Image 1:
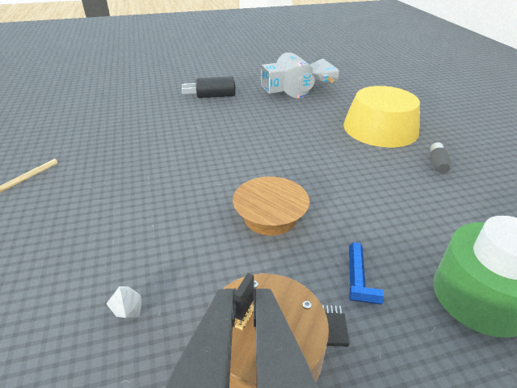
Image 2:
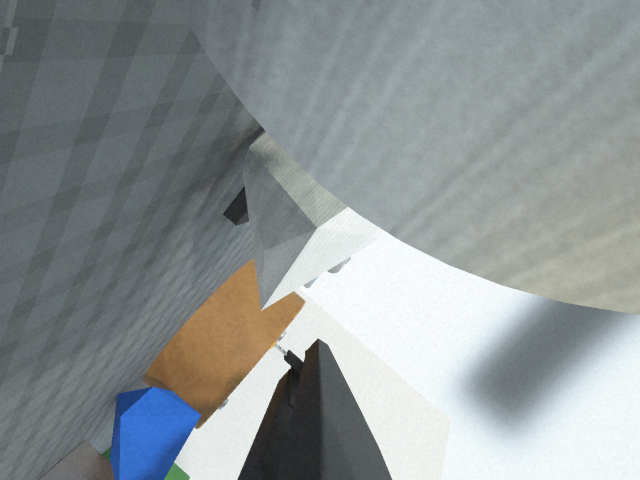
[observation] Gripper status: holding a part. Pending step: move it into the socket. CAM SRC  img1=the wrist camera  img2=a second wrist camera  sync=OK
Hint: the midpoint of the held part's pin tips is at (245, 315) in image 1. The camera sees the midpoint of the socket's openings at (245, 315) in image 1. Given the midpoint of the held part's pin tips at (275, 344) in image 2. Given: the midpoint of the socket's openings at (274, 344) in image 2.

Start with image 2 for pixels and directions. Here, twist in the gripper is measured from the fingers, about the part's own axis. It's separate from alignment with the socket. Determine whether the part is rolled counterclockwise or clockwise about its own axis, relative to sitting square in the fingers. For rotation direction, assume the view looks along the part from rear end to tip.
clockwise
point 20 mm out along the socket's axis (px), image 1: (244, 290)
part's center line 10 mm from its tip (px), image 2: (294, 361)
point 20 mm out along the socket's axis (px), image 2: (313, 378)
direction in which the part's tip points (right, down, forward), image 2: [-0.76, -0.65, 0.04]
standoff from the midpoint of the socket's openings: 0 mm
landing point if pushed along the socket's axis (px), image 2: (274, 344)
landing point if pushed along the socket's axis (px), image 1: (245, 315)
